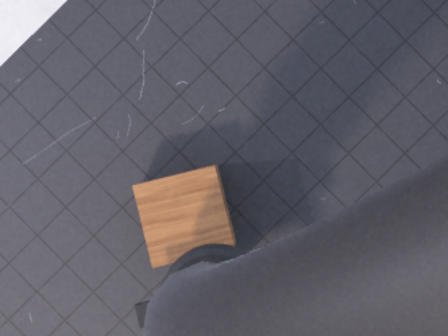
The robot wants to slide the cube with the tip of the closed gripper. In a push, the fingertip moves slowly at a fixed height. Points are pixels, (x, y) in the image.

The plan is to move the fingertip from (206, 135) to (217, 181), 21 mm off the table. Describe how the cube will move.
It slides, and turns clockwise by about 15° (seen from above).
